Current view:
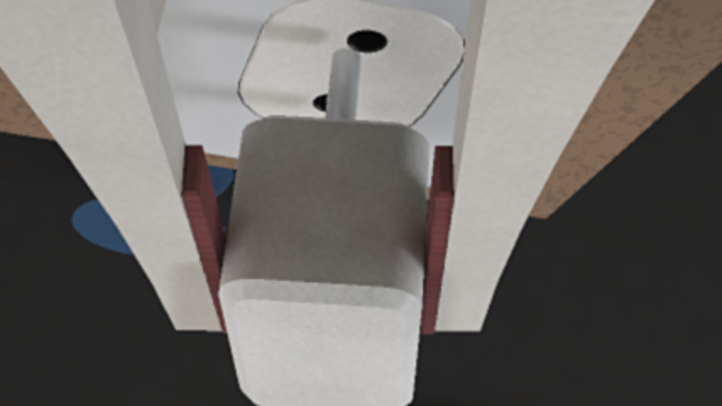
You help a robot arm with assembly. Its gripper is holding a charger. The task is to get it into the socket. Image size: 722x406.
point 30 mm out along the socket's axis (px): (344,249)
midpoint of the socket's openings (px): (348,74)
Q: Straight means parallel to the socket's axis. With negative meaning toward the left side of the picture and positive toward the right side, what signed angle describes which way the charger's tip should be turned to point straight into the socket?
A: -3°
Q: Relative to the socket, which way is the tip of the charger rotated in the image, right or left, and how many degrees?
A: Right, 3 degrees
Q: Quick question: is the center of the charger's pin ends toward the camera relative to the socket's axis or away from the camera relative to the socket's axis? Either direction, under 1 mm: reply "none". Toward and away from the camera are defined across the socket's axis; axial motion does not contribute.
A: none
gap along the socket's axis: 3.8 mm
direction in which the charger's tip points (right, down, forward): [0.06, -0.89, 0.46]
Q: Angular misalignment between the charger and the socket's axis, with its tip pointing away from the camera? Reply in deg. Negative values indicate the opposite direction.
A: 6
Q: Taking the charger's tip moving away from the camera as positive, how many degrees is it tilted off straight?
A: 6°
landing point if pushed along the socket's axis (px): (348,73)
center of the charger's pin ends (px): (347,94)
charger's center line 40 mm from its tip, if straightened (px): (342,338)
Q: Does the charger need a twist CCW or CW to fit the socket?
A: It needs an 18° twist CW.
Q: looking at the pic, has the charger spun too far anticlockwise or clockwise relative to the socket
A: anticlockwise
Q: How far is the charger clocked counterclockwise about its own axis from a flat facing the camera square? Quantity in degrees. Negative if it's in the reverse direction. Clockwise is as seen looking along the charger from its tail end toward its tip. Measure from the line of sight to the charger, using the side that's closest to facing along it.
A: 4
